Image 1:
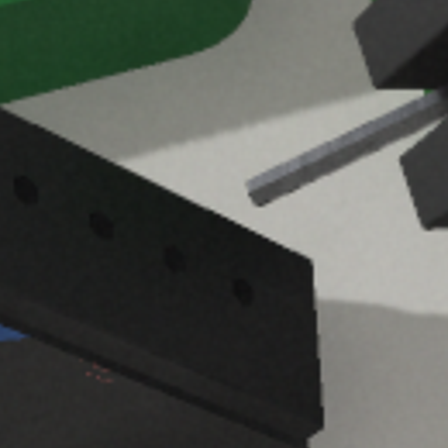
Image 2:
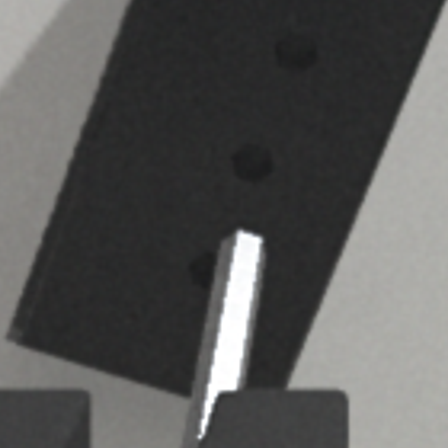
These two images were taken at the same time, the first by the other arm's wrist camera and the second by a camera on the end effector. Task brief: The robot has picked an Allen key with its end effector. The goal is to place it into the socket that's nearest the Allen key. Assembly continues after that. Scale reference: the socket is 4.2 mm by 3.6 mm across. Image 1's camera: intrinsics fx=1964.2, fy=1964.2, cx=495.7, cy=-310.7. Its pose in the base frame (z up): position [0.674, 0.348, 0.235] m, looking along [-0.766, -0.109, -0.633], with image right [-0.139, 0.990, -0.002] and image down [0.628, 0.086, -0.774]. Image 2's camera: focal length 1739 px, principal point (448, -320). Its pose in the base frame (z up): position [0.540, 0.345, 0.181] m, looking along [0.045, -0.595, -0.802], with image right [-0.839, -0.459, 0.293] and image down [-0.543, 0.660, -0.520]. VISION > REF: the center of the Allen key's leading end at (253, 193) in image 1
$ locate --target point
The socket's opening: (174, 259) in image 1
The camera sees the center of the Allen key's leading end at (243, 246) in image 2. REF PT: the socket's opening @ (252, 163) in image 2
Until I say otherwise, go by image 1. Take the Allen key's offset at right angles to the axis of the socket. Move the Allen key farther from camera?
Yes
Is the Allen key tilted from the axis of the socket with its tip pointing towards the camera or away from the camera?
Towards
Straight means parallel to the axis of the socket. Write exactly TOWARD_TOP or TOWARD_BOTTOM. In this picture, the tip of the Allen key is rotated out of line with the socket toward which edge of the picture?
TOWARD_TOP
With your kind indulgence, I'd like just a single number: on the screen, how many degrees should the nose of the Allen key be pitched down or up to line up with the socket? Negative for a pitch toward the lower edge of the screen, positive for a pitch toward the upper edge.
-9.7°
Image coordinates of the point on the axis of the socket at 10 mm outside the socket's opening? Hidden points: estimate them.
(229, 219)
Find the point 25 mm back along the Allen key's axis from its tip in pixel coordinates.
(433, 107)
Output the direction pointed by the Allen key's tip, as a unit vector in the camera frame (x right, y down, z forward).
[-0.87, 0.45, 0.19]
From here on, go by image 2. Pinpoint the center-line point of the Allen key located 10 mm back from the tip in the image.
(226, 345)
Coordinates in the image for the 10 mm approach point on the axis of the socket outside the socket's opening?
(244, 222)
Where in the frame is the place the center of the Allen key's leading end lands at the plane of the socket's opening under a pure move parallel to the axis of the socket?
(256, 153)
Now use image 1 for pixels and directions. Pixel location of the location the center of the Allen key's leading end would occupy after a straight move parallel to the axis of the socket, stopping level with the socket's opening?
(167, 256)
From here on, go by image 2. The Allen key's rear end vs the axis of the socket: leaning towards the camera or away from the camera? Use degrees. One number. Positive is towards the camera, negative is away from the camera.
-14.7
